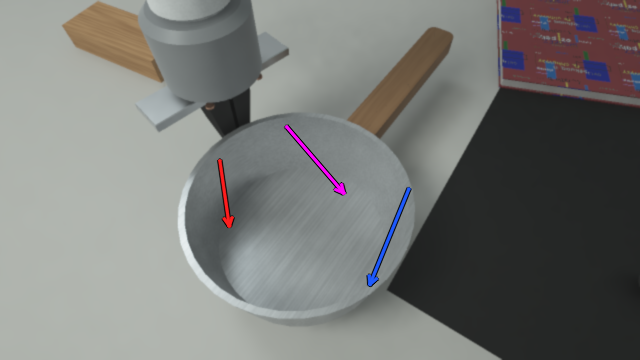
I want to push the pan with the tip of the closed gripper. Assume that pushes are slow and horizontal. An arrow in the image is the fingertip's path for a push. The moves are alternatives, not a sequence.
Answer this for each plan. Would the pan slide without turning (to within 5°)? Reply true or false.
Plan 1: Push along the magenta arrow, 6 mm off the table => false
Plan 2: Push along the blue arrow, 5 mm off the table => false
